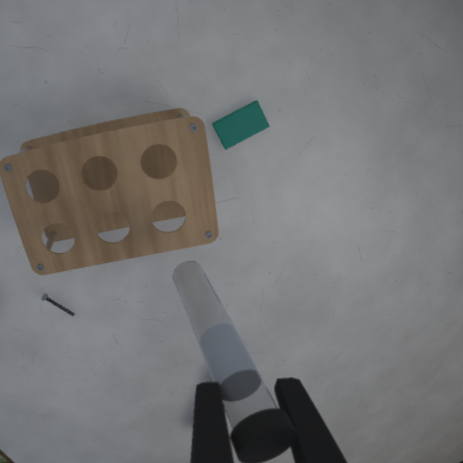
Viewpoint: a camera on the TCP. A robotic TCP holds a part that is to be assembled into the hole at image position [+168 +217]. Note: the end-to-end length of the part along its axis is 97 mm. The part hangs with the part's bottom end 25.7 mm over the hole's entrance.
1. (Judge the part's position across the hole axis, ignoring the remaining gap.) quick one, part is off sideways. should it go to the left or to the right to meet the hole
to the left

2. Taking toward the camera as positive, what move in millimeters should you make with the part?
20 mm

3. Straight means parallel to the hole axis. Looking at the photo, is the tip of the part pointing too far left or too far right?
It's pointing too far left.

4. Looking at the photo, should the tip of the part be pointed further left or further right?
It should be pointed further right.

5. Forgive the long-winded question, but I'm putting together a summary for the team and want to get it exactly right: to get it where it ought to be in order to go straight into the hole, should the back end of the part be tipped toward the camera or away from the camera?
Toward

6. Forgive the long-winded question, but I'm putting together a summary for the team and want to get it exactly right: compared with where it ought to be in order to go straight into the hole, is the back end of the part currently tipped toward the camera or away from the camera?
Away

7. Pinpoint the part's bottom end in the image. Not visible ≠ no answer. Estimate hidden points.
(187, 274)

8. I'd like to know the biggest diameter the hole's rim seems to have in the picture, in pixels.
35

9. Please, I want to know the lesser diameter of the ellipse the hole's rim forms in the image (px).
32

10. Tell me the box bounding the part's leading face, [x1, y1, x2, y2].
[173, 261, 201, 286]

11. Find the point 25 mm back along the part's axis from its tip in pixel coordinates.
(202, 304)

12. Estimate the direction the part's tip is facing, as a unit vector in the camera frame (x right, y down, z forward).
[-0.16, -0.49, 0.86]

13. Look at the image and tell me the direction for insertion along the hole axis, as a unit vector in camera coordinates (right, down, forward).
[-0.06, -0.47, 0.88]

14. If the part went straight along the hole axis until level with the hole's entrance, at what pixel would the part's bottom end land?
(180, 250)
